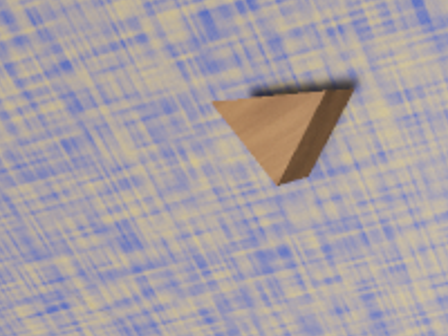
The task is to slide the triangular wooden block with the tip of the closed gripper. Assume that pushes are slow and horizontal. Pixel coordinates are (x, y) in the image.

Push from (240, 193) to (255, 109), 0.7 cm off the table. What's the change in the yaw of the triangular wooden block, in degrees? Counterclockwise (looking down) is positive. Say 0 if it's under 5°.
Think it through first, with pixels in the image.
In the image, it goes mostly up.
The center of mass is at (288, 124).
The push's line passes left of the center of mass.
Pushing up, left of the center of mass, turns it clockwise.
Answer: -31
